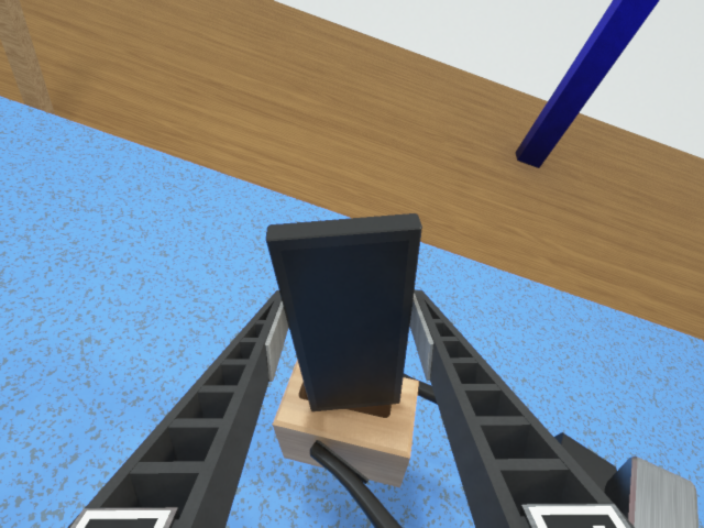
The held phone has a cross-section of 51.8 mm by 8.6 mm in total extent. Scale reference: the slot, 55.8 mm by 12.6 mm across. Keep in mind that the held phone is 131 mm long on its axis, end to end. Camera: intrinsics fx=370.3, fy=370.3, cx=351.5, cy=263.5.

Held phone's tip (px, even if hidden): (355, 400)
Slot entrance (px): (344, 398)
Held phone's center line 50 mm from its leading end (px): (352, 355)
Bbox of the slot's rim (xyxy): [299, 380, 391, 417]
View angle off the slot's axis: 25.5 degrees
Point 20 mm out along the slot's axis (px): (344, 382)
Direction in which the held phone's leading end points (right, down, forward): [0.04, 0.71, 0.70]
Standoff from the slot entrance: 4.1 mm
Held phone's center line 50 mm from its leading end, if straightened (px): (356, 354)
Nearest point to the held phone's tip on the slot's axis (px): (344, 395)
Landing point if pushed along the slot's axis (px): (355, 404)
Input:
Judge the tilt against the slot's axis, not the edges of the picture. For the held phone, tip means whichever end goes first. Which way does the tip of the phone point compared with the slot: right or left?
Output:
Right
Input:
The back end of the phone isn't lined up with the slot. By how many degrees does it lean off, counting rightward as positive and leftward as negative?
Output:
-2.5°
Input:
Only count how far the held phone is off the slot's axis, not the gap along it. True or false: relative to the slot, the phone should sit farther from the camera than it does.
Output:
True
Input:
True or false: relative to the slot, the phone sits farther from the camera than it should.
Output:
False
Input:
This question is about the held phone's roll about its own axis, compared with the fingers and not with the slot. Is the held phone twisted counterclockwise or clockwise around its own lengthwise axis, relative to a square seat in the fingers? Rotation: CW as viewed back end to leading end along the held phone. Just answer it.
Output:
Counterclockwise
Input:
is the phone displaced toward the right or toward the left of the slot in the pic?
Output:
toward the right
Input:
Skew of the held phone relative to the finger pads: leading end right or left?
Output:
Right
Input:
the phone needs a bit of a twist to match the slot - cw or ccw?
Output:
cw
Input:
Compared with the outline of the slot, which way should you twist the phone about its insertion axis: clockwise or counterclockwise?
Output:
Twist it clockwise.
